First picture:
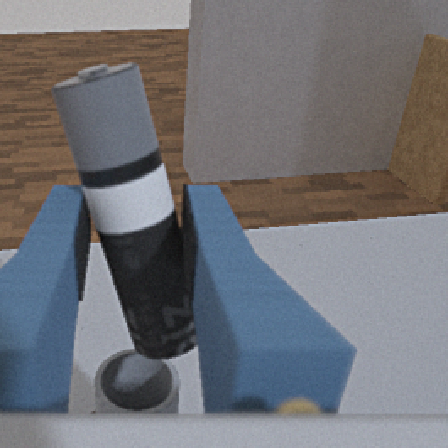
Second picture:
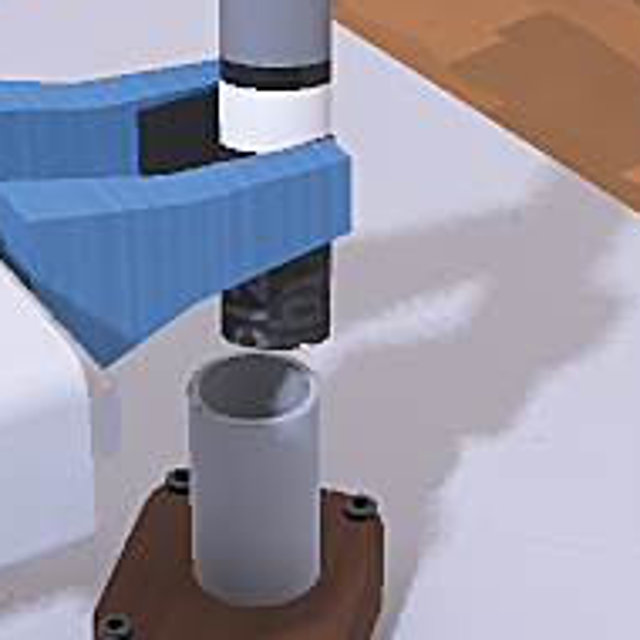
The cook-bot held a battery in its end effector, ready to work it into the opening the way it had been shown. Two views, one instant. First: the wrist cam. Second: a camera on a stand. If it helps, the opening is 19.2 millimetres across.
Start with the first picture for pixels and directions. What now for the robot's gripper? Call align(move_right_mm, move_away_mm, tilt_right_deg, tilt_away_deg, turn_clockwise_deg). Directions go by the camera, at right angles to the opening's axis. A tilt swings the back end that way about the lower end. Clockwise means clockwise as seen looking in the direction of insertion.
align(-8.0, -0.3, 15, -9, 0)
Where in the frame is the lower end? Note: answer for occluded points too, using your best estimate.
[169, 336]
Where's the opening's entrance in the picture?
[136, 379]
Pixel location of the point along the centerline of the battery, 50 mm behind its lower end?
[114, 144]
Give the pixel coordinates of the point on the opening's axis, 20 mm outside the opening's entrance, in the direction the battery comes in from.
[137, 323]
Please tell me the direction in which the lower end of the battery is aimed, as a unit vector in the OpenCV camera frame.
[0.26, 0.90, 0.35]
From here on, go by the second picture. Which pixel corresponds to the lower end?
[275, 334]
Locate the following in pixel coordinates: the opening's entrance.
[254, 386]
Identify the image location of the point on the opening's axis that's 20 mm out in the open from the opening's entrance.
[252, 290]
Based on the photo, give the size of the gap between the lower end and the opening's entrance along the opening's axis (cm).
1.58 cm
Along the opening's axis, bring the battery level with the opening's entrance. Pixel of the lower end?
[276, 411]
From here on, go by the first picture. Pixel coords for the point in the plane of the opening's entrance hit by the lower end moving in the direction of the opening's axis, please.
[167, 380]
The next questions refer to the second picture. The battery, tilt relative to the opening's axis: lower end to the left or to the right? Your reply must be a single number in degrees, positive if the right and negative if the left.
-1
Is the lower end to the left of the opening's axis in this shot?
No
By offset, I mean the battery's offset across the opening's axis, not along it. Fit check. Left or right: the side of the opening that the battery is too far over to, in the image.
Right
